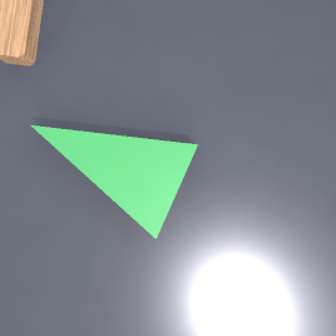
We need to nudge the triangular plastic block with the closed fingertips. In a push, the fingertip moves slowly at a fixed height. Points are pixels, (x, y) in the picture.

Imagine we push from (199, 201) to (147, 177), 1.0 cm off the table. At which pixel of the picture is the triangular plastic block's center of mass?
(129, 169)

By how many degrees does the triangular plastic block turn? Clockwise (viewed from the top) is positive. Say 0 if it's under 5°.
0
